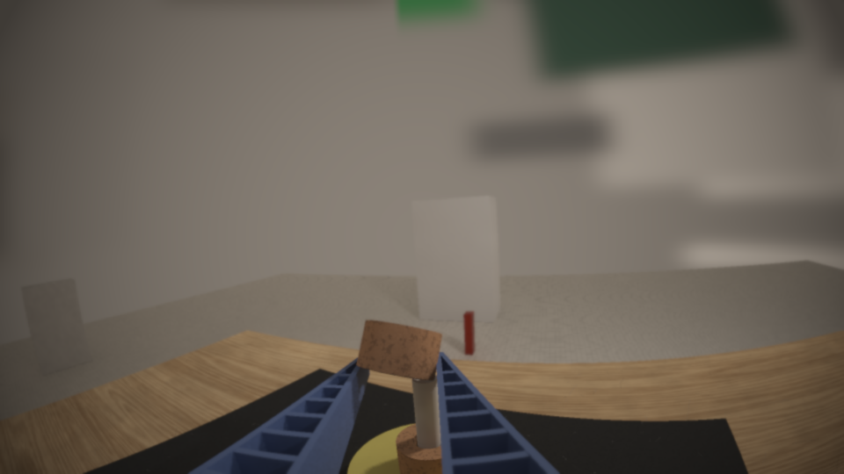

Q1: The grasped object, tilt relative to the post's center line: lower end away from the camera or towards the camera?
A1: Towards
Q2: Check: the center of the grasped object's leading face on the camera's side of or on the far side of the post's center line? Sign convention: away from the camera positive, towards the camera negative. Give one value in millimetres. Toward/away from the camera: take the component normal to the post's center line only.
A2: -10
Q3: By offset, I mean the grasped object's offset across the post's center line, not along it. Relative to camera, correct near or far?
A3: Far
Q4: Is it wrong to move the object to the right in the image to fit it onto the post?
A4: No
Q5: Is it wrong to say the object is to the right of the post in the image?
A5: Yes
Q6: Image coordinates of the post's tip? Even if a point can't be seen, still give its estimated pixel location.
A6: [424, 377]
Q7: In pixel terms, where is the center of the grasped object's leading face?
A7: [395, 373]
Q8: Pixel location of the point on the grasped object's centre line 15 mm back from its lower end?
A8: [402, 336]
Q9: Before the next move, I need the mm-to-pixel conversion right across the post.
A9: 2.4
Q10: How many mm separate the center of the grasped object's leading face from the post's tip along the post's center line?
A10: 8 mm
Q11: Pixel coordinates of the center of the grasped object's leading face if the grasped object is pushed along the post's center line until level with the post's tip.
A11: [397, 391]
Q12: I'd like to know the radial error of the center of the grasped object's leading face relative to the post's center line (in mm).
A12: 15 mm
